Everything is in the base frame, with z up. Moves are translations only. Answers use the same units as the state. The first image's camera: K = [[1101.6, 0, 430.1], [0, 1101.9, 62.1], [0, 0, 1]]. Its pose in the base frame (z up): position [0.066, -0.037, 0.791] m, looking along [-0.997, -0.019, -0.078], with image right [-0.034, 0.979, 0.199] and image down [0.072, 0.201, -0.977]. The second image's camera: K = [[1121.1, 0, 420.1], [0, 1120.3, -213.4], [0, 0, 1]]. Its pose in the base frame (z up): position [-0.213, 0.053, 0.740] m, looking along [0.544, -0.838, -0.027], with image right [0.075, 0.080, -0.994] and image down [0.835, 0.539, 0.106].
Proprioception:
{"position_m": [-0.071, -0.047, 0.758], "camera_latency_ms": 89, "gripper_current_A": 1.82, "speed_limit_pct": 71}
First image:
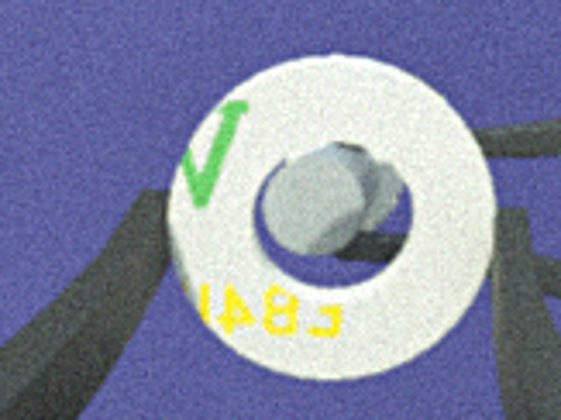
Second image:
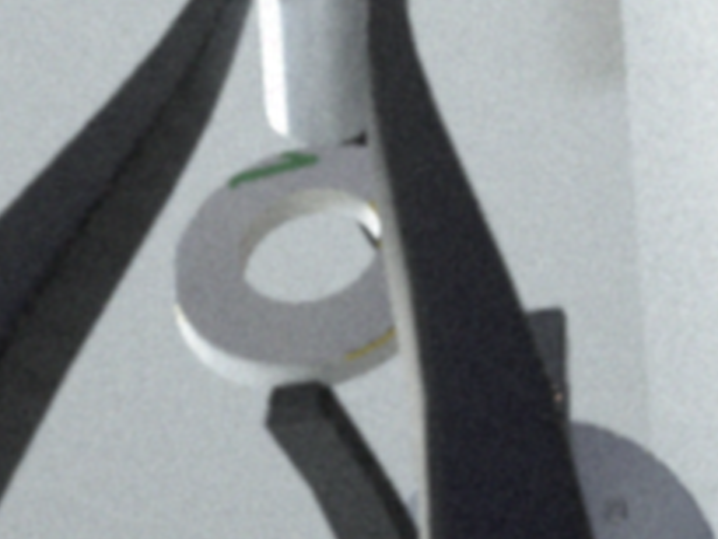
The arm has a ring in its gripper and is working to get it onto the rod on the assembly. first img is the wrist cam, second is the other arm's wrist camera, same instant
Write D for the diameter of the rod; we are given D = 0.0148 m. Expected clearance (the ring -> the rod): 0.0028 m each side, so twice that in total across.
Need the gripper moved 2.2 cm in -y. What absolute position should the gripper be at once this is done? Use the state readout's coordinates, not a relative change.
[-0.071, -0.069, 0.758]
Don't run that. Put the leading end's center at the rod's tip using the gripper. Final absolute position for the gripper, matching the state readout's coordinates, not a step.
[-0.094, -0.052, 0.753]
